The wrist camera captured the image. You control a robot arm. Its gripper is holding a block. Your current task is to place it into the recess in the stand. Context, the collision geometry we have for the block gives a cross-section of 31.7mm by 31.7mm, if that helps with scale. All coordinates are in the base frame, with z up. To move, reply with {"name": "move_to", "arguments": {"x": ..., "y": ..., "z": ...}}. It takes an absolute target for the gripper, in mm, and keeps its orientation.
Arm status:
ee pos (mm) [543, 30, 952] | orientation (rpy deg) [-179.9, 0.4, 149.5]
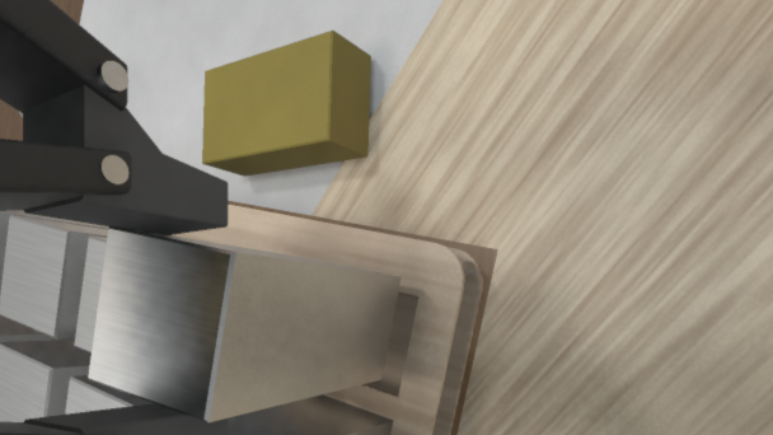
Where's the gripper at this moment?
[543, 30, 952]
